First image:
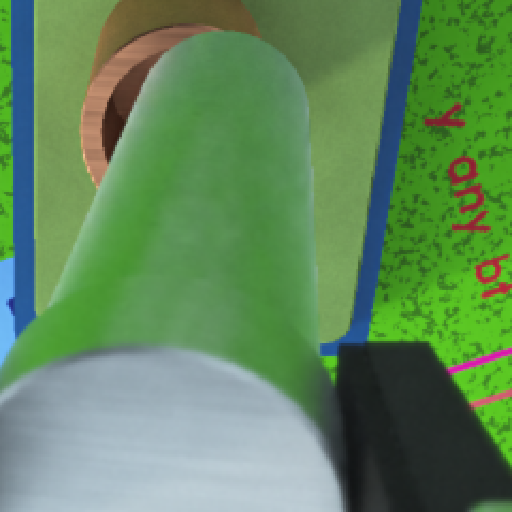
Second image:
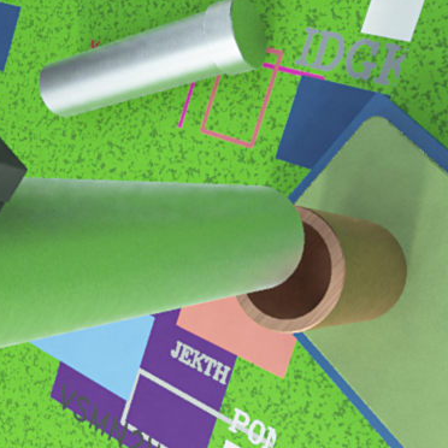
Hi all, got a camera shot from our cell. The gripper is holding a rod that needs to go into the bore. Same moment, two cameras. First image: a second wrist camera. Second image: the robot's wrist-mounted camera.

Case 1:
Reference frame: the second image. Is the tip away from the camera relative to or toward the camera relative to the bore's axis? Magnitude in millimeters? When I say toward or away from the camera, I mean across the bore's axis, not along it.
away, 1 mm

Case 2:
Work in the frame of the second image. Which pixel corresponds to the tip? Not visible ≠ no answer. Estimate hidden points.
(261, 237)

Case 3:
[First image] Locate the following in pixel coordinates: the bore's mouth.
(185, 135)

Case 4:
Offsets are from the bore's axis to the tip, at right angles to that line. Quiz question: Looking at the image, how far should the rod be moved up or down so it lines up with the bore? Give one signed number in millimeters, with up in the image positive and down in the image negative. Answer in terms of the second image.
-9 mm

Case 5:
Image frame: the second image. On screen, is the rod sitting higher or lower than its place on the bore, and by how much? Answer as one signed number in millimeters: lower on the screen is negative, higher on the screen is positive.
+9 mm

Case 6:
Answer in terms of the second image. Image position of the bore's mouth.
(284, 268)

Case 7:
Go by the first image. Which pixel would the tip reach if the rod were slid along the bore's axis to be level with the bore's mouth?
(219, 99)

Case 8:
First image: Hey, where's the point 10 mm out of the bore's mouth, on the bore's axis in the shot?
(186, 150)

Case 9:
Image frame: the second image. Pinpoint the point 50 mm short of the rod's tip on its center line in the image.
(143, 247)

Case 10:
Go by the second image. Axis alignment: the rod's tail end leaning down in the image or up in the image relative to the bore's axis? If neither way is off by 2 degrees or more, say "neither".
down

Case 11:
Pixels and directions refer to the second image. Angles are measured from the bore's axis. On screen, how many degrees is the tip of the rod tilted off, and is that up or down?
6°, up

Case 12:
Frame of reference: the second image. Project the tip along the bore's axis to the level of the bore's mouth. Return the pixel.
(282, 239)

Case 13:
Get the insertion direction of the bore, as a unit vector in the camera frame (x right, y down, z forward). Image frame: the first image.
[0.00, -0.51, 0.86]

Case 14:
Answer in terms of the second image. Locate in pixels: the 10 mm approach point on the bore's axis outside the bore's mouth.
(268, 268)

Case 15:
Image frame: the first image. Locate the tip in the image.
(223, 117)

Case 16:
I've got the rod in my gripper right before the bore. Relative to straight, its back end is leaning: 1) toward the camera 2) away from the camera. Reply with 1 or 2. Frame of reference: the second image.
2

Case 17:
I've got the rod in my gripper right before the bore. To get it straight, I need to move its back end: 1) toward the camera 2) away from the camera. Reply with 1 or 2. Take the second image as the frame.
1
